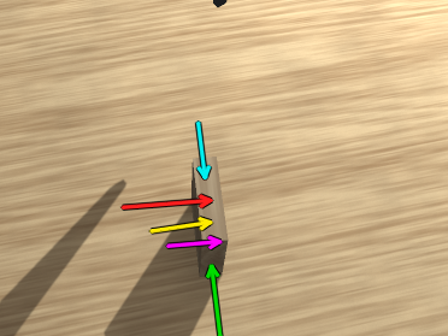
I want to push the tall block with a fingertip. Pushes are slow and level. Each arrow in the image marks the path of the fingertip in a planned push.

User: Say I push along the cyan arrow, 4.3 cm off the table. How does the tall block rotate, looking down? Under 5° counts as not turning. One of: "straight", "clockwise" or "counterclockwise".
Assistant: straight

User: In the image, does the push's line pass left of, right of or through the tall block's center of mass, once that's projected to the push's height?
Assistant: Through it

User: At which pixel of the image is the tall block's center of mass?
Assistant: (207, 218)

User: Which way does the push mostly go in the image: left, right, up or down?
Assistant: down
